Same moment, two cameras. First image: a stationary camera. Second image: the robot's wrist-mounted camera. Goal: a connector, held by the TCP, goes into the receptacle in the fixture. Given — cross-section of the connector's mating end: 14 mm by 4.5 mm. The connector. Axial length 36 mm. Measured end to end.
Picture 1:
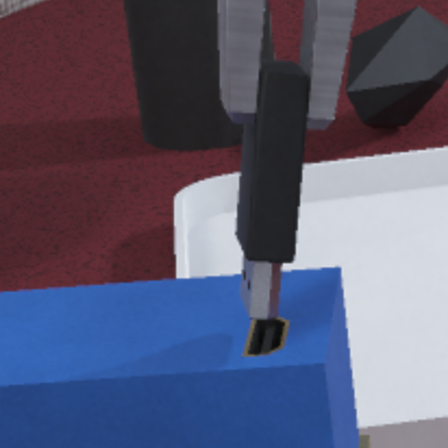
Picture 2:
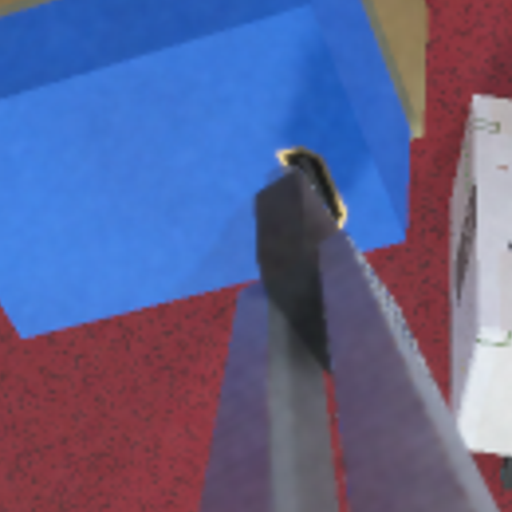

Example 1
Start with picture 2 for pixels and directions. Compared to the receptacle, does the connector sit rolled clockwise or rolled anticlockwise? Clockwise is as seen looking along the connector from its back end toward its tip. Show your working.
Across its tip, its midline runs from (292, 211) to (319, 195)
Matched to the receptacle, that would run from (291, 208) to (320, 198)
So it's rolled about 12° anticlockwise
=> anticlockwise

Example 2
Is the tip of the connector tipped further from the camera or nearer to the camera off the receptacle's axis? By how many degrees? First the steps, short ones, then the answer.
If it were straight, the connector would be seen about 34° from end-on
It's seen about 22° from end-on
Its back end leans 34 - 22 = 12° nearer to the camera, so its tip points further from the camera
=> further, 12 deg

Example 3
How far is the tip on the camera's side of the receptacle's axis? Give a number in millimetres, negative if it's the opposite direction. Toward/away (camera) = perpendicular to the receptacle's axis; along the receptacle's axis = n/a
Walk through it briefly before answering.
Picture 2: tip at (305, 203), receptacle at (315, 191)
Picture 1: tip at (259, 308), receptacle at (267, 335)
Let g be the gap along the axis, d the offset away from picture 2's camera, and s the offset to the right in picture 2
s ≈ -1.1 mm
In picture 2 it looks 1.9 mm out along the axis: 0.56 g + 0.83 d = 1.9
In picture 1 it looks 4.2 mm out along the axis: 0.93 g - 0.3 d - 0.21 s = 4.2
Solving: g = 4.1 mm, d = -0.5 mm
=> +0.5

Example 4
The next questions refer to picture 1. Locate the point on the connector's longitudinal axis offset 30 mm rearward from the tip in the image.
(275, 109)

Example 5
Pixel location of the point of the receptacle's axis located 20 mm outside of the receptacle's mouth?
(251, 210)

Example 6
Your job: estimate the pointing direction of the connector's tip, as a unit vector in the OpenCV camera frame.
[-0.10, 0.93, 0.35]

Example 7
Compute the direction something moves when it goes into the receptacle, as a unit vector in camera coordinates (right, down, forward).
[0.10, 0.87, 0.48]

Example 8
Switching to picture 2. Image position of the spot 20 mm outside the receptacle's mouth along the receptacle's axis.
(304, 273)

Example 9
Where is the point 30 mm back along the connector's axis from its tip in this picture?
(316, 295)

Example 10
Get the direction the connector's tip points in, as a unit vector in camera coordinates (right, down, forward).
[-0.05, -0.40, 0.92]

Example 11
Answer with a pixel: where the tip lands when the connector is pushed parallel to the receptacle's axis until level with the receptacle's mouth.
(308, 187)

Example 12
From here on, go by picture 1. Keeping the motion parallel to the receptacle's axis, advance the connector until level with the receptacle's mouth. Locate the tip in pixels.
(262, 333)

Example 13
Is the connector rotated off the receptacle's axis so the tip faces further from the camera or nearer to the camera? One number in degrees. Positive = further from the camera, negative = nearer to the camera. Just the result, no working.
-7

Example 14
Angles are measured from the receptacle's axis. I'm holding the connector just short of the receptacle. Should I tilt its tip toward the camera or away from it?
Away from the camera.
